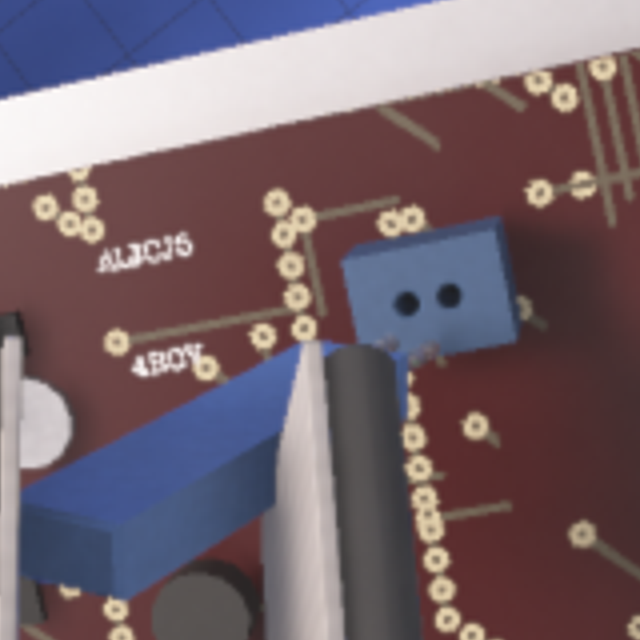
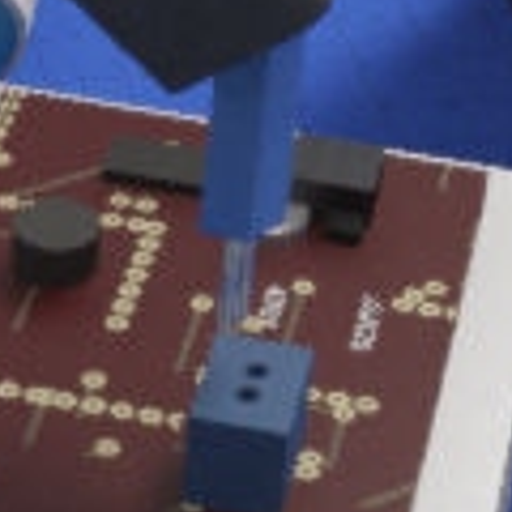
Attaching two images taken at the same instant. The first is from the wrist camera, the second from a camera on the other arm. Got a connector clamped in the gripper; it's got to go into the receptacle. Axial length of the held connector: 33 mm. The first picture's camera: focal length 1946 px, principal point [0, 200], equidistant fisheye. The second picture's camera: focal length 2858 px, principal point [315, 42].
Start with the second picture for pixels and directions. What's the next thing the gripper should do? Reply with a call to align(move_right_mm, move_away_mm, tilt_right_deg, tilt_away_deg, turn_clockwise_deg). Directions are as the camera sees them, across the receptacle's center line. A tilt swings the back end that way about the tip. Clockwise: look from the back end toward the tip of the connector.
align(1.6, -1.3, -1, -22, -13)

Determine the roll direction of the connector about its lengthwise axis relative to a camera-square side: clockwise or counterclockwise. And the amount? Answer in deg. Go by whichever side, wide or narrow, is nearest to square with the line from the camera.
Hard to tell from this view: probably between 37° clockwise and 8° clockwise. I'd look again from closer, or from another side.
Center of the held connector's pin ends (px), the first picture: [411, 345]
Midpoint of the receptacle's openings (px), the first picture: [429, 300]
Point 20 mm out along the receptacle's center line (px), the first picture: [391, 364]
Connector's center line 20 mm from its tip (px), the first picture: [225, 456]
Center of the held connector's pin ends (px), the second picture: [232, 324]
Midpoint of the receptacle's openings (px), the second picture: [252, 382]
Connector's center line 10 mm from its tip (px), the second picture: [247, 174]
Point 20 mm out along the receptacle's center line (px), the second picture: [275, 127]
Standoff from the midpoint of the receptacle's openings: 3.6 mm
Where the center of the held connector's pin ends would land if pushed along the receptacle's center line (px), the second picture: [228, 367]
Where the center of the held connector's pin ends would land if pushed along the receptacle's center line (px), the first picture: [417, 334]
